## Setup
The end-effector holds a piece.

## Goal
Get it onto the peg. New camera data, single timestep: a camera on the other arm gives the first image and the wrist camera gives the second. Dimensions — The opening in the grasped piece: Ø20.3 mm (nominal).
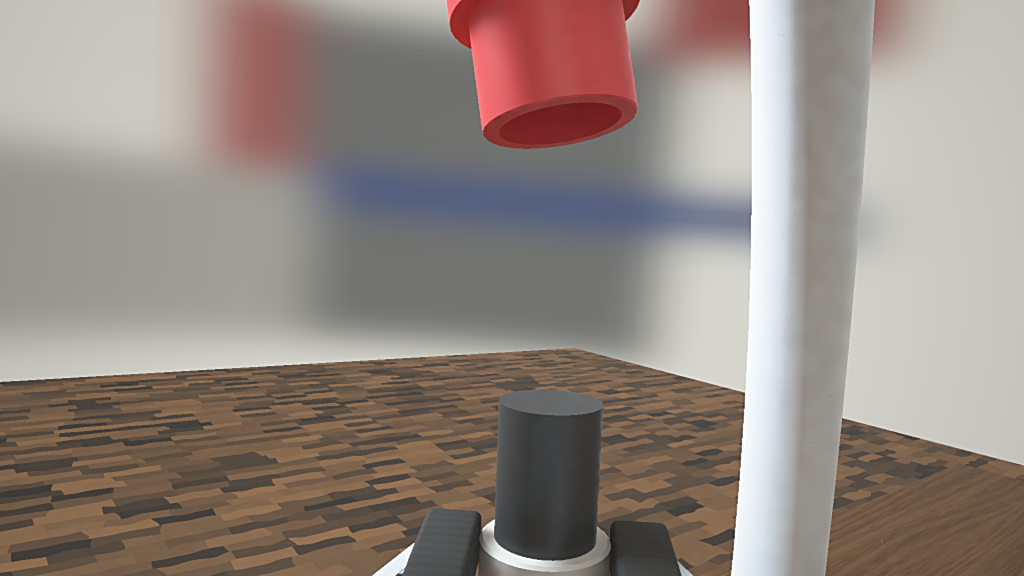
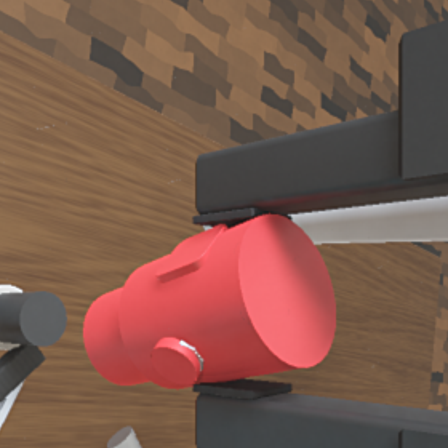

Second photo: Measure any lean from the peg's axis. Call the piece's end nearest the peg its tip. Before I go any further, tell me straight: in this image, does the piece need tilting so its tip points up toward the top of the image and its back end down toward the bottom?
Yes
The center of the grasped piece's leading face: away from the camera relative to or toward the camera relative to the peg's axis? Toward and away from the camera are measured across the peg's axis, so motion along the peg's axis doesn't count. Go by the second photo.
toward
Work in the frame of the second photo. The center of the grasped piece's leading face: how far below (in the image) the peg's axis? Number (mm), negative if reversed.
+4.7
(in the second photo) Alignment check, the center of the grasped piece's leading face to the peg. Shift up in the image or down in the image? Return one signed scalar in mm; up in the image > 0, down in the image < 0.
+4.7
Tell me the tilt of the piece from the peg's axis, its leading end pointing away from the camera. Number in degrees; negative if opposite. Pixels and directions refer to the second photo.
+1
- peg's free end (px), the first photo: x=550, y=401
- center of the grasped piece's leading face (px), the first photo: x=560, y=125
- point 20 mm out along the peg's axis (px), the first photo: x=555, y=291
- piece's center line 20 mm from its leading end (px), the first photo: x=543, y=8
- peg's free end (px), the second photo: x=44, y=319
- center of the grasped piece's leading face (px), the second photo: x=121, y=338
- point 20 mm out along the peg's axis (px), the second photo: x=78, y=320
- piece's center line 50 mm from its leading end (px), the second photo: x=271, y=294
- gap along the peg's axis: 47.9 mm
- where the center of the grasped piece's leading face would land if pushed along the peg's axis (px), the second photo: x=28, y=332
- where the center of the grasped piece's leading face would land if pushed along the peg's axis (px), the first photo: x=547, y=411
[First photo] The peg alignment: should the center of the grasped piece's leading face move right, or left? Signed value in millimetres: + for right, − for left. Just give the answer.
+0.5
